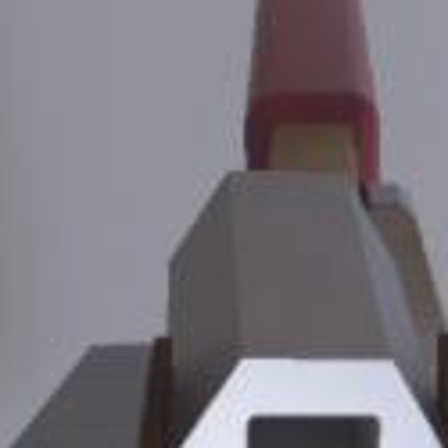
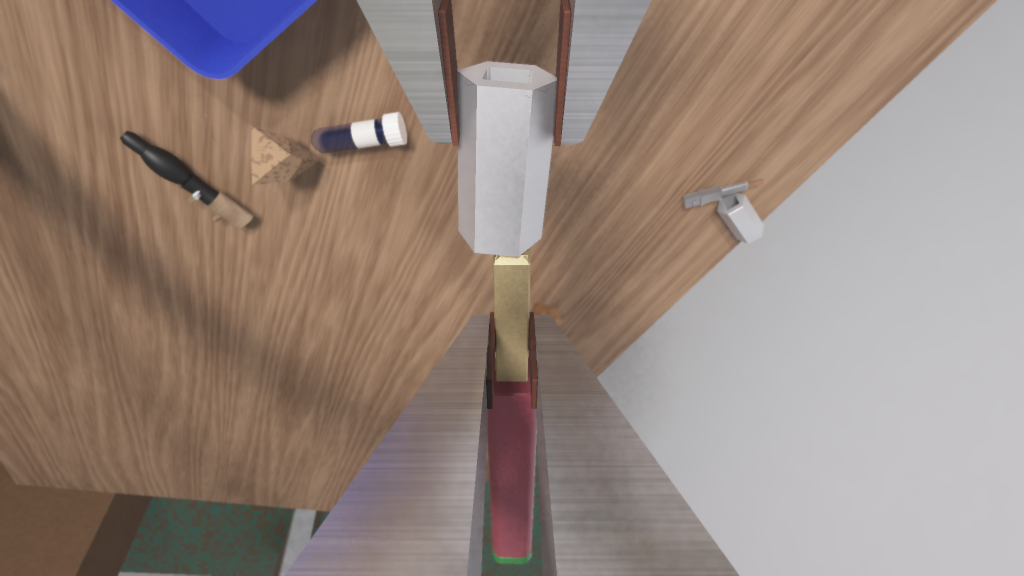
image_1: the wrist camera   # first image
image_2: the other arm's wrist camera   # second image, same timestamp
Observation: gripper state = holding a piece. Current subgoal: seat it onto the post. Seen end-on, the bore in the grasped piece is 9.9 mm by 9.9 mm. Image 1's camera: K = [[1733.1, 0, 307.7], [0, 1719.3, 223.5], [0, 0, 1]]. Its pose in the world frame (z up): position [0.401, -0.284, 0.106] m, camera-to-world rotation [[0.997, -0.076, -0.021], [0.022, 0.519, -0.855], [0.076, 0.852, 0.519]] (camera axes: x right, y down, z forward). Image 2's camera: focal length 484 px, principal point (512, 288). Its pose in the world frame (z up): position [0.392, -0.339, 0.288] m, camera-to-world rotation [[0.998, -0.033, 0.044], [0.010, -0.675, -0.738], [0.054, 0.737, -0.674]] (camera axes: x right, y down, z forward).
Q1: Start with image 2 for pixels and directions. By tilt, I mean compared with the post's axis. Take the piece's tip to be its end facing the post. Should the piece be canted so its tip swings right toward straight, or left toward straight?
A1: Right
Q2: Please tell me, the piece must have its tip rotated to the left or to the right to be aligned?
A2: To the right.
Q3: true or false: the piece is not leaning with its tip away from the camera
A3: false
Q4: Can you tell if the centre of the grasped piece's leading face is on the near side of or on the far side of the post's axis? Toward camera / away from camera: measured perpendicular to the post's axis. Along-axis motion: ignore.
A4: far side
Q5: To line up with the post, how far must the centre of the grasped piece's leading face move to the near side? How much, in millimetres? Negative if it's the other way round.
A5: 5
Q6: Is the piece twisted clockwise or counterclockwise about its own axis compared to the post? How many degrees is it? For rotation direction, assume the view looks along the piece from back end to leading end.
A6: clockwise, 3 degrees
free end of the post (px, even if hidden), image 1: (316, 299)
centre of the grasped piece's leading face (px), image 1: (282, 261)
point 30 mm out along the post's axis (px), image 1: (320, 440)
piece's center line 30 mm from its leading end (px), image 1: (303, 411)
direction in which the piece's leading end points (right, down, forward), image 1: [-0.07, -0.38, 0.92]
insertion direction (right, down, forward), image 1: [-0.01, -0.34, 0.94]
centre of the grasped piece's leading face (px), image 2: (499, 235)
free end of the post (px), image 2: (511, 248)
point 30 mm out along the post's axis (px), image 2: (511, 130)
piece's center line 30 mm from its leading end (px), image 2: (505, 120)
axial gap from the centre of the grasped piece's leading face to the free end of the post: 1 mm
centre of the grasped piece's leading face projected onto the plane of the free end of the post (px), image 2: (499, 239)
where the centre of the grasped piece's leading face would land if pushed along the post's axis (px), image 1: (282, 256)
